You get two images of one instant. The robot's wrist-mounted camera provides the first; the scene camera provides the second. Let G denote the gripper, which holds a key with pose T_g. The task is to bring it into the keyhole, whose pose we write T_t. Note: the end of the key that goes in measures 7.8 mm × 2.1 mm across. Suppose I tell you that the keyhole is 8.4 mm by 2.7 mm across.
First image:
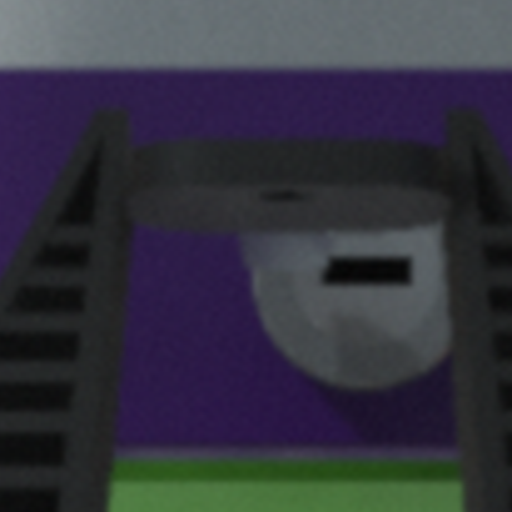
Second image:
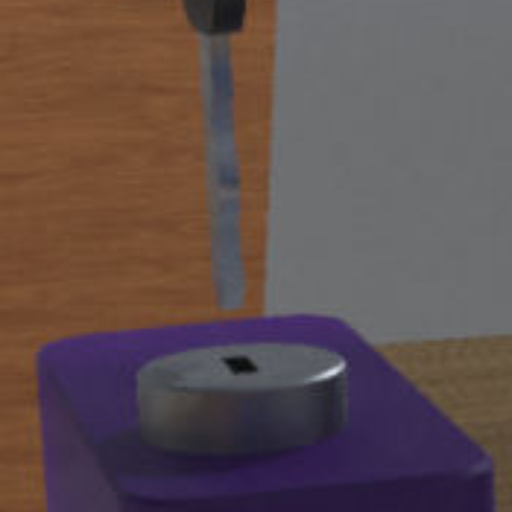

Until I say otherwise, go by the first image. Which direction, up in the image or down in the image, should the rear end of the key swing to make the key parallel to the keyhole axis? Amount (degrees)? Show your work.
Tip at (289, 259)
50 mm back along its center line: (286, 163)
If it were straight, that would be at (286, 163)
The difference has a component of 0.0 px down in the image
At about 15.34 px/mm, that's 0.0 / 15.34 = 0.0 mm
Its rear end leans asin(0.0 / 50) = 0° that way
=> 0 degrees

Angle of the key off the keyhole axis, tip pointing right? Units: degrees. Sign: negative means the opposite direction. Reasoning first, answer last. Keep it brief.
Tip at (289, 259)
50 mm back along its center line: (286, 163)
If it were straight, that would be at (286, 163)
The difference has a component of 0.0 px left
At about 15.38 px/mm, that's 0.0 / 15.38 = 0.0 mm
Its rear end leans asin(0.0 / 50) = 0° that way
=> 0

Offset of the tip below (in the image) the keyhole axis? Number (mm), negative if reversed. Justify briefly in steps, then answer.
Tip at (289, 259), keyhole at (366, 270)
Gap along the axis ≈ 4.6 mm
Pushed straight in, it lands at (290, 265)
Its miss has a component of 4.6 px up in the image
Scale that way ≈ 10.94 px/mm
Offset = 4.6 / 10.94 = 0.4 mm
=> -0.4

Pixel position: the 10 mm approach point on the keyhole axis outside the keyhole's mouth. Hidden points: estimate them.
(370, 256)

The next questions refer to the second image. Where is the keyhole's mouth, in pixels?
(240, 365)

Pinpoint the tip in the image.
(230, 307)

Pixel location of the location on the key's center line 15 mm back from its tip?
(221, 161)

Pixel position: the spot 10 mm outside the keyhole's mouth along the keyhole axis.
(234, 267)

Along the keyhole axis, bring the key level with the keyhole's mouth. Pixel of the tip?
(232, 351)
